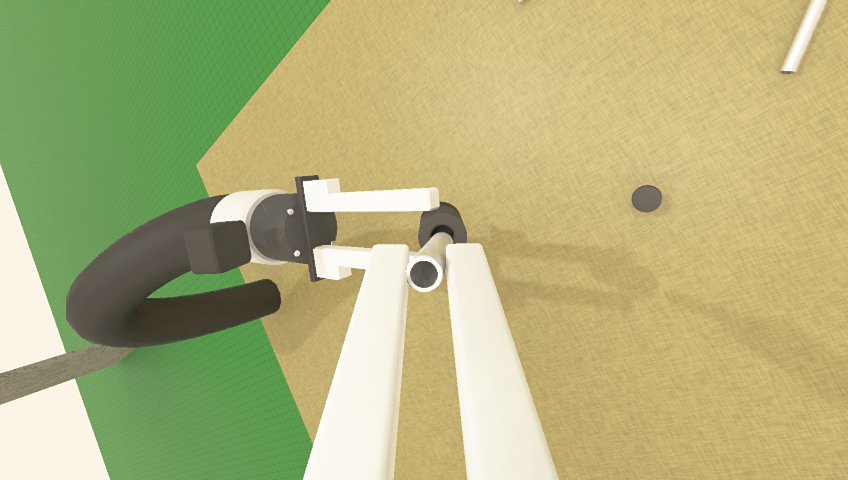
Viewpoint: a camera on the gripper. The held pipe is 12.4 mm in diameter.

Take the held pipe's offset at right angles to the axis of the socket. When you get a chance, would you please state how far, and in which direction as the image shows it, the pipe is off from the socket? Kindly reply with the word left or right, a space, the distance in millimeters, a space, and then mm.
left 1.2 mm
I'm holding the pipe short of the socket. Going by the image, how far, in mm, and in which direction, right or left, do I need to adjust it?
1.2 mm, right
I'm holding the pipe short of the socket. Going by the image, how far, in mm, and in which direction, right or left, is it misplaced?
1.2 mm, left
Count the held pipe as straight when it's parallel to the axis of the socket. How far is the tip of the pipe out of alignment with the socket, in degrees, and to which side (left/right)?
6 degrees, right
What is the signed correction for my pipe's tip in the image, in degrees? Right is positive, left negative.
-6°
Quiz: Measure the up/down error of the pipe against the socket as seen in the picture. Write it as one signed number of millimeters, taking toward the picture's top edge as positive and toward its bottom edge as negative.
+2.3 mm
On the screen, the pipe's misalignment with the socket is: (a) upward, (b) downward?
(a) upward
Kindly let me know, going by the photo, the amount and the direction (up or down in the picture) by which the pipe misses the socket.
Up, 2.3 mm
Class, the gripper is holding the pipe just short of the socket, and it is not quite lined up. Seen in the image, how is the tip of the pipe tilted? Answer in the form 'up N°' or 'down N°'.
down 8°
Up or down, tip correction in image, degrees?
Up 8°
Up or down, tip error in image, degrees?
Down 8°
